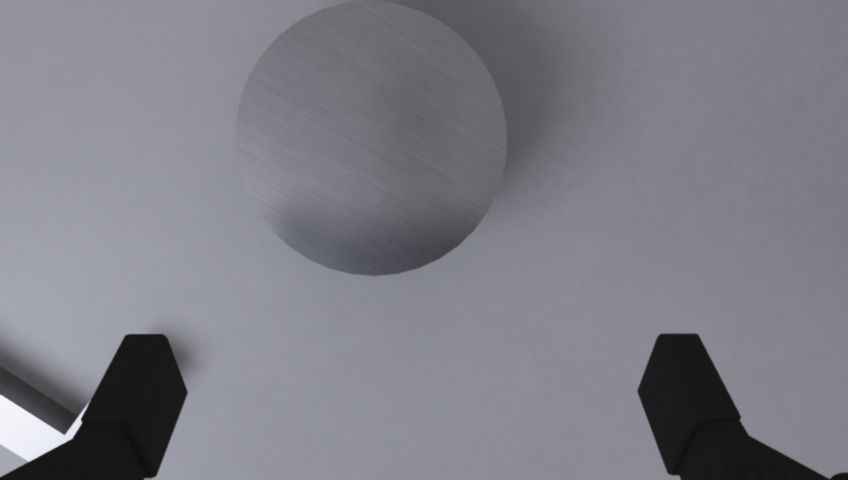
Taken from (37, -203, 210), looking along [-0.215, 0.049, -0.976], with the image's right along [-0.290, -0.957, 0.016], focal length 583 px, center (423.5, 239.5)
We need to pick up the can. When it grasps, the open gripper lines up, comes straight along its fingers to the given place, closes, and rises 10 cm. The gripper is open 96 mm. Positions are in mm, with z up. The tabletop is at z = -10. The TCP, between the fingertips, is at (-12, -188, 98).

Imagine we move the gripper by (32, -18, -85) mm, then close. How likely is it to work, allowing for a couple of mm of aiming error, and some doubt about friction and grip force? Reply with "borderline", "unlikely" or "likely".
unlikely
